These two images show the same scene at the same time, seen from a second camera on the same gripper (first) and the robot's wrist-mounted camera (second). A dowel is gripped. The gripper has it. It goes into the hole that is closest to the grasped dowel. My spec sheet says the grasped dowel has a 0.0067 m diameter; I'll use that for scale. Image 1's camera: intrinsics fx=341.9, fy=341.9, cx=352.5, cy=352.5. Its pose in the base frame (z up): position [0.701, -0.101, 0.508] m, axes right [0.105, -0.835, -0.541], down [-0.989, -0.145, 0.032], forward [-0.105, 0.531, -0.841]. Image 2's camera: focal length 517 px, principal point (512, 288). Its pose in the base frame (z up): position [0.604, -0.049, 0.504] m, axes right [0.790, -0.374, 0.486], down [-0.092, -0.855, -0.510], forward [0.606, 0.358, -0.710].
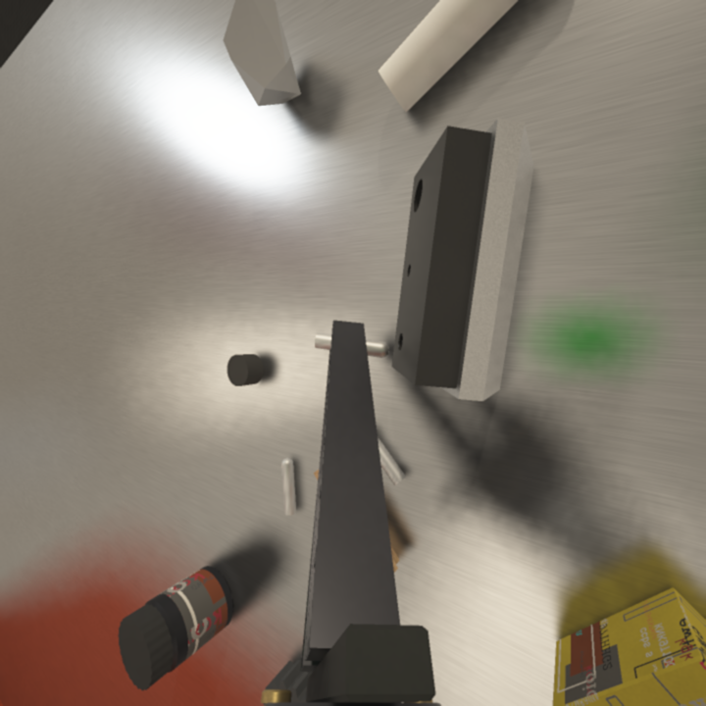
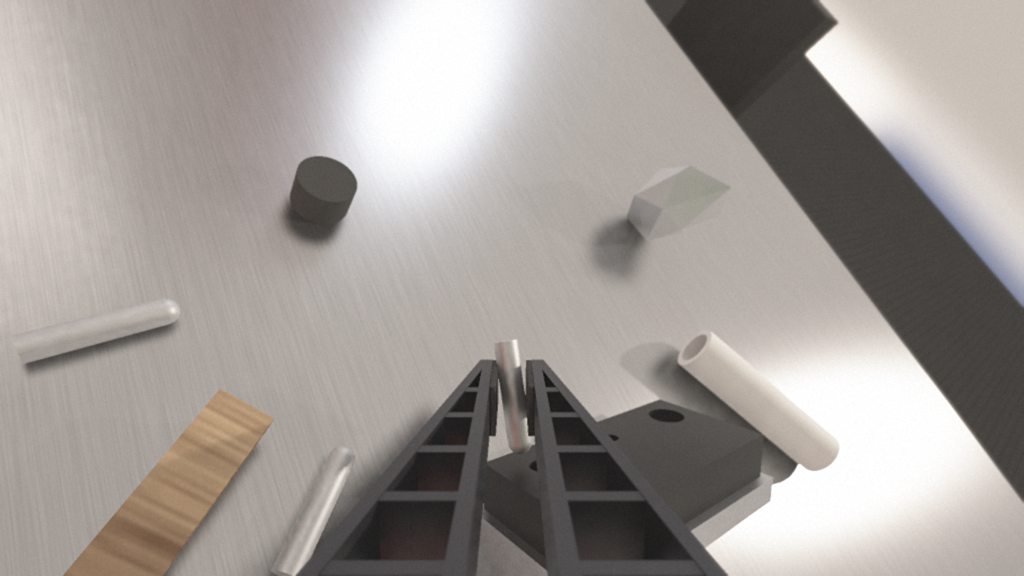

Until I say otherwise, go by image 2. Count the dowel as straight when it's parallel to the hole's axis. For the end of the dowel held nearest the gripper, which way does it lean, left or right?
left

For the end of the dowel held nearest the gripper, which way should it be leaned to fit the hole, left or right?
right

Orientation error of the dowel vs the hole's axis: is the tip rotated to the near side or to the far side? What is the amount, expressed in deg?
Near side, 13°

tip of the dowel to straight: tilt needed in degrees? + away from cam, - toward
+13°
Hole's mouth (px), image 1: (400, 341)
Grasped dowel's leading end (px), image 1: (389, 350)
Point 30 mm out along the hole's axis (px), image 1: (326, 334)
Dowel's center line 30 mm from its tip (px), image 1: (320, 340)
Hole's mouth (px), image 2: (541, 465)
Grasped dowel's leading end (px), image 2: (521, 453)
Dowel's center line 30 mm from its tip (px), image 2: (506, 345)
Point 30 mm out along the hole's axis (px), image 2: (542, 360)
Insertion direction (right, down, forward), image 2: [0.00, 0.99, 0.15]
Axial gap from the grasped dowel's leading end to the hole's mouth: 3.4 mm
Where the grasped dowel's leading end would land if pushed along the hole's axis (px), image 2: (521, 464)
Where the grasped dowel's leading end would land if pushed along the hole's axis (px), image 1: (397, 351)

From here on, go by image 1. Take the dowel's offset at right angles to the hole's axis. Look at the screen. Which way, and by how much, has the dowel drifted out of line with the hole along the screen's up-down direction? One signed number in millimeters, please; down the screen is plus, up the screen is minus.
+4.1 mm

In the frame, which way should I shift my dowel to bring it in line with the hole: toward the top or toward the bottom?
top

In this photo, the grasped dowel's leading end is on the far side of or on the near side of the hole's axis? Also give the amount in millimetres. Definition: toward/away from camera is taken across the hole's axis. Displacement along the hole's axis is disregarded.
Far side, 3.8 mm

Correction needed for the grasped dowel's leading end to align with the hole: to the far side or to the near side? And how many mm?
Near side, 3.8 mm

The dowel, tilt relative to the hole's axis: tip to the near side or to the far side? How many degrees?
Near side, 15°

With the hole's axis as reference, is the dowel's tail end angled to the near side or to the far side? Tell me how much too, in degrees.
Far side, 15°
